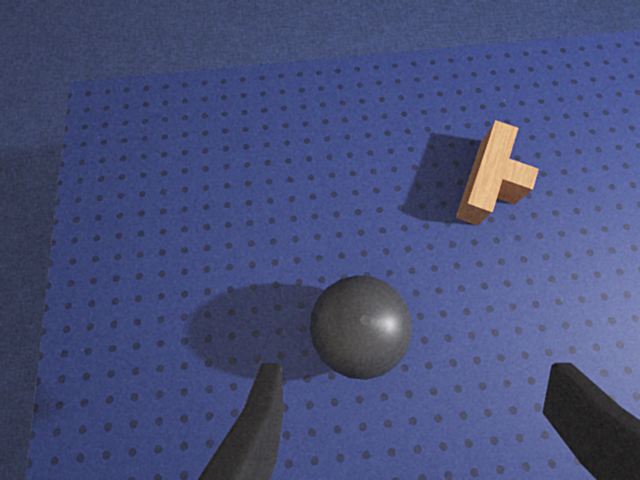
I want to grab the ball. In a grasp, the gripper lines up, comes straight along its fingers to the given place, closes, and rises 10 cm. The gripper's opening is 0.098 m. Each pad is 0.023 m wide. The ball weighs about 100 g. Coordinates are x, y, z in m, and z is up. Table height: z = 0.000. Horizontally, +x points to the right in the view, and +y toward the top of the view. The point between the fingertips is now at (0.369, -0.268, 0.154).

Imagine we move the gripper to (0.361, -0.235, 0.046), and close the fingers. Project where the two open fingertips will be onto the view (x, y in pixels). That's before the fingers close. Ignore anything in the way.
(287, 328) and (437, 327)

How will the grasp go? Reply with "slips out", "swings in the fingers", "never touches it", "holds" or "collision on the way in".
holds
